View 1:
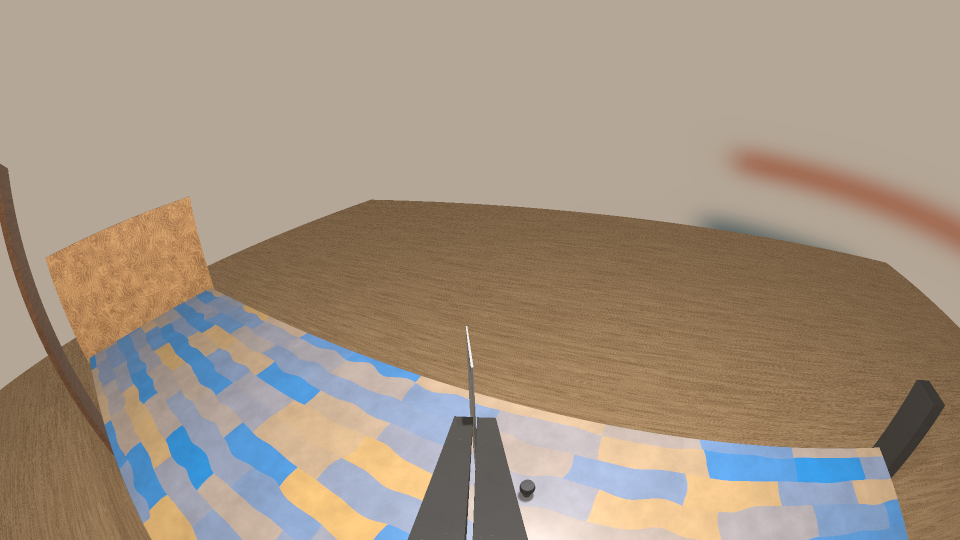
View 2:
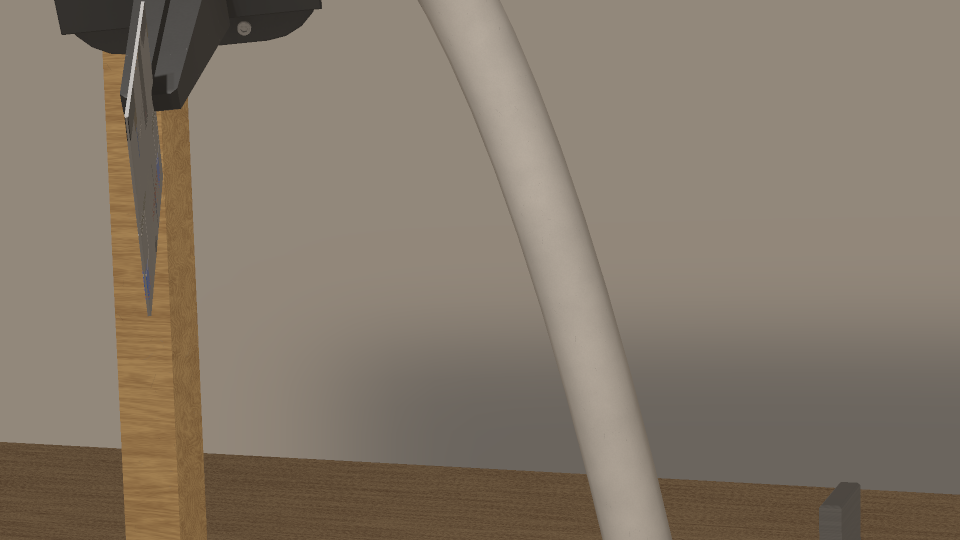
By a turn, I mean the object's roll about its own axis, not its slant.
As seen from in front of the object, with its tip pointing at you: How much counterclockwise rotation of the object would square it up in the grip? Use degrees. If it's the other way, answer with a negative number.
4
